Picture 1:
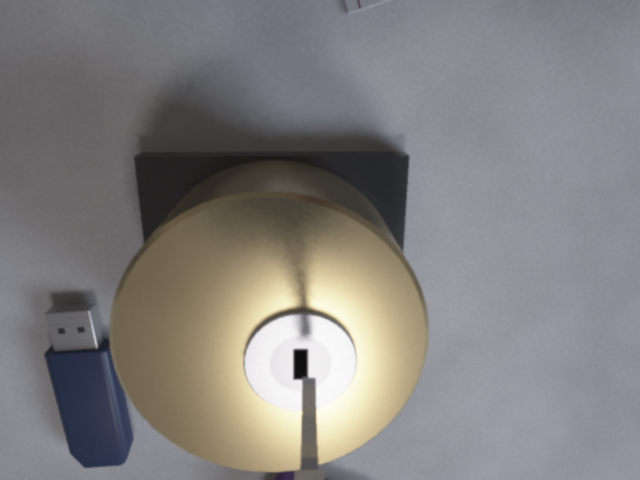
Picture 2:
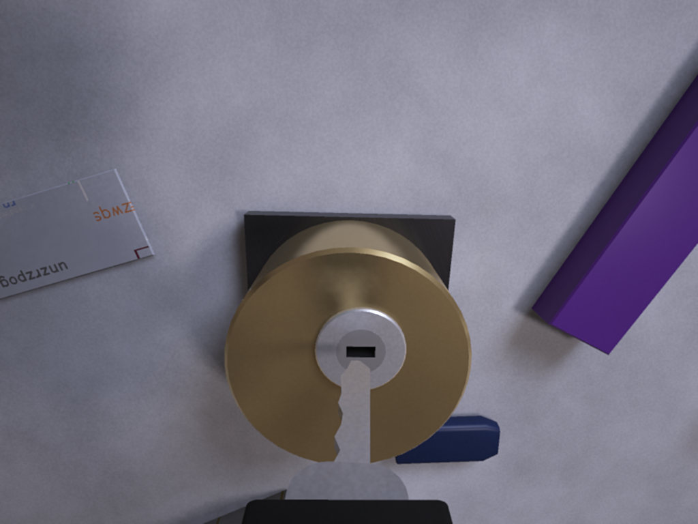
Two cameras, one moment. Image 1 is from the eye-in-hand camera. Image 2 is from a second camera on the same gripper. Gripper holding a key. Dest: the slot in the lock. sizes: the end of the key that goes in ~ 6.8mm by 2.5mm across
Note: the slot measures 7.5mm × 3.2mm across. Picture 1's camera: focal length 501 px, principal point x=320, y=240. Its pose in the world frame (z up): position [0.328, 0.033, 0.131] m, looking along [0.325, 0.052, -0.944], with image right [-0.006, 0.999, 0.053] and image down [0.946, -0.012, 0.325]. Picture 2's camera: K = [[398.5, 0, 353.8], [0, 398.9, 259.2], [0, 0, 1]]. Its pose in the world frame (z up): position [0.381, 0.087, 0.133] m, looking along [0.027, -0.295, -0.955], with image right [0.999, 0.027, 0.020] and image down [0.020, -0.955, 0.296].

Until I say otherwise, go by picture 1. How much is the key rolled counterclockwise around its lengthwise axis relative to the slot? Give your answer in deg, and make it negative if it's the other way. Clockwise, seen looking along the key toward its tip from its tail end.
0

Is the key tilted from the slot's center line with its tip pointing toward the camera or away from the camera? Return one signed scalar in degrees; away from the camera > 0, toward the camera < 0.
3

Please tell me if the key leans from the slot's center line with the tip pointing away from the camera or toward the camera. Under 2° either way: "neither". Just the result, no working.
away

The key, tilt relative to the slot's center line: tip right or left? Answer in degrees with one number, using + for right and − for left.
2

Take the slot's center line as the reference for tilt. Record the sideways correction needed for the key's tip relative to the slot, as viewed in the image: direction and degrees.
Left, 2°

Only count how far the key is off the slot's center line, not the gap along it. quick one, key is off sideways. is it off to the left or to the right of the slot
to the right

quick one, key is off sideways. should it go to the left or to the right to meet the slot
to the left

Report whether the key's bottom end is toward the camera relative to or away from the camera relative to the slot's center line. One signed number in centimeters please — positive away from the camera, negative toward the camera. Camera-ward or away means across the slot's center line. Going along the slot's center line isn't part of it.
-0.2
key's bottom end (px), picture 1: x=309, y=382
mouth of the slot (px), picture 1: x=300, y=364
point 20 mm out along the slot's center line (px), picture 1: x=302, y=431
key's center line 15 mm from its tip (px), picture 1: x=309, y=433
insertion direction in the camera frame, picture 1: [-0.05, -0.33, 0.94]
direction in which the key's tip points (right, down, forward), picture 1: [-0.02, -0.27, 0.96]
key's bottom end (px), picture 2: x=355, y=365
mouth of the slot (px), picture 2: x=360, y=351
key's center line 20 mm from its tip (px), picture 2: x=351, y=426
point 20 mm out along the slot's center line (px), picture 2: x=364, y=401
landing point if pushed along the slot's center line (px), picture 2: x=354, y=346
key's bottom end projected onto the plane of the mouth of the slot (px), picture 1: x=307, y=357

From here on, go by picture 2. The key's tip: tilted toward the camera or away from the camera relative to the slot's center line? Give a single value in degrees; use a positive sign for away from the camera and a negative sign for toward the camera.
-1

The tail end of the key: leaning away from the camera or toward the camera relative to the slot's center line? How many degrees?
away, 1°
